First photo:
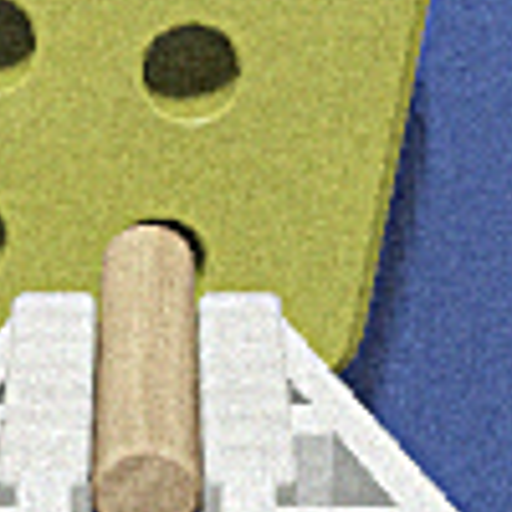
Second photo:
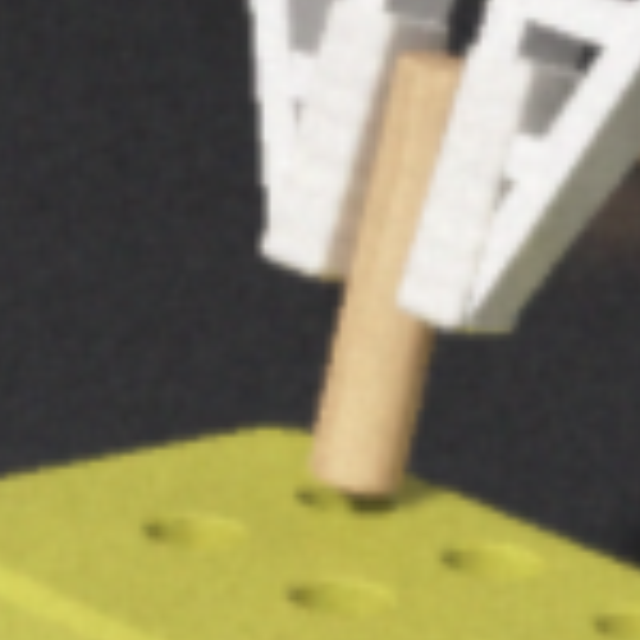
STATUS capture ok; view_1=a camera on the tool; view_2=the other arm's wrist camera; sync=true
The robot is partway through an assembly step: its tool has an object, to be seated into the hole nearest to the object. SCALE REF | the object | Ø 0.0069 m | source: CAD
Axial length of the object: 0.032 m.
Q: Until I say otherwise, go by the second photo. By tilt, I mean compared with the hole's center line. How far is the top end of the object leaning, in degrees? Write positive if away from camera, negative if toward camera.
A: +3°
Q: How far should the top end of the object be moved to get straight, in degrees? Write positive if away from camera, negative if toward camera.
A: -3°
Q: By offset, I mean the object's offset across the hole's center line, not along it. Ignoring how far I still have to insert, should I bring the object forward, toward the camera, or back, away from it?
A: I should bring it back.
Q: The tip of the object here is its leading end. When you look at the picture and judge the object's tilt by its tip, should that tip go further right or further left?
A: The tip should go further right.
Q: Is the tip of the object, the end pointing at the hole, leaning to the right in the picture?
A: No
